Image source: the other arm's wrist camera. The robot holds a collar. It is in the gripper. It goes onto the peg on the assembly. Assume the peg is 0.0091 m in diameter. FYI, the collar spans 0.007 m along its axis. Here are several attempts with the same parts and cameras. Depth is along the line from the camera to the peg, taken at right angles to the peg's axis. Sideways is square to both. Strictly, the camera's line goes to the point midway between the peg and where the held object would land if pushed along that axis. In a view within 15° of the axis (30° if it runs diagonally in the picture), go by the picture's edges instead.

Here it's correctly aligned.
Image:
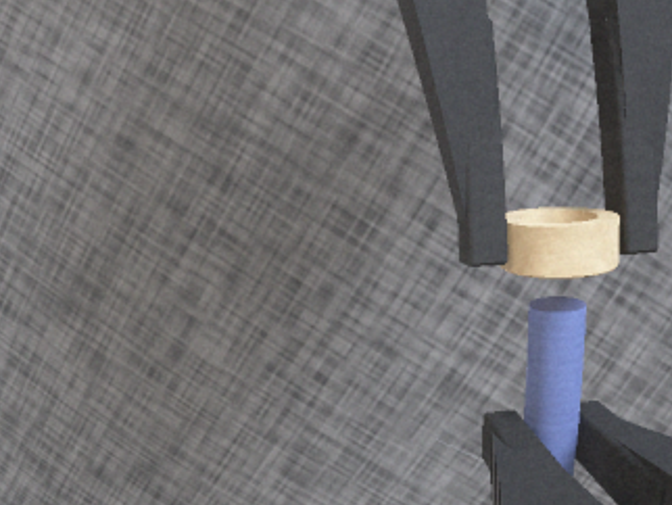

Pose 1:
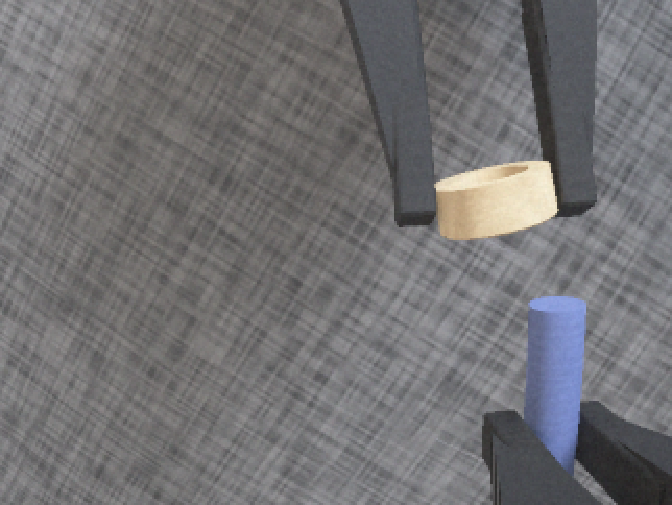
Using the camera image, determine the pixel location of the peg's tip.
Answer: x=557, y=304

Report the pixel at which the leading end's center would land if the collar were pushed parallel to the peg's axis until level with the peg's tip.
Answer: x=498, y=303
